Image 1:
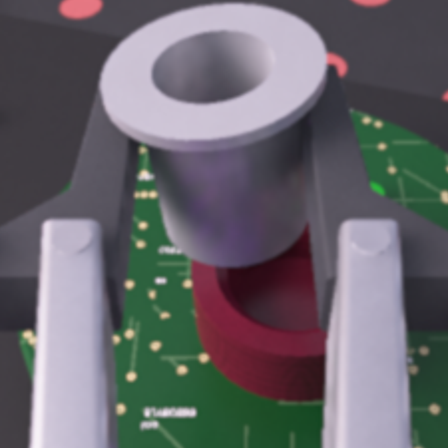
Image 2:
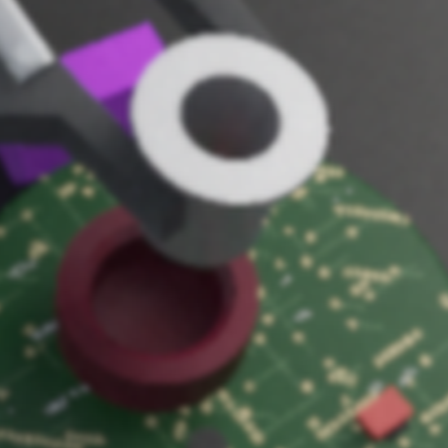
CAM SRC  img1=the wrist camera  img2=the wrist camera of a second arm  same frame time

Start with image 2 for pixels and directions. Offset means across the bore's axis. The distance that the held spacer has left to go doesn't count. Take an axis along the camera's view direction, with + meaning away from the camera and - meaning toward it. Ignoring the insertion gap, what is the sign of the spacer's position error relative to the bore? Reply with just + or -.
+
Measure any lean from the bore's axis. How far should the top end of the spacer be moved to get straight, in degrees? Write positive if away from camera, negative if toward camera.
-2°
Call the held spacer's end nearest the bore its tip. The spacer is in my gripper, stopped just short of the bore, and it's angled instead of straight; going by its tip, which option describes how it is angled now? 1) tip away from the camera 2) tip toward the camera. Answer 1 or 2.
2
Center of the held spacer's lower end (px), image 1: [236, 210]
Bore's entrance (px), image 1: [296, 264]
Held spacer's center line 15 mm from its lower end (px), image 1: [225, 141]
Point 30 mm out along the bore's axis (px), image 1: [298, 140]
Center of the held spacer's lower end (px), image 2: [200, 206]
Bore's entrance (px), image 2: [158, 289]
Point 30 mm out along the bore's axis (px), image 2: [169, 210]
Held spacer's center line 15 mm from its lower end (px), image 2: [215, 162]
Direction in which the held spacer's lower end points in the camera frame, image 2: [-0.13, 0.48, 0.87]
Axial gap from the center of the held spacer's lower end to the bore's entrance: 17.1 mm
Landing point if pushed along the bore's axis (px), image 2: [192, 251]
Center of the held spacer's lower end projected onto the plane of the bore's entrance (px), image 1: [240, 277]
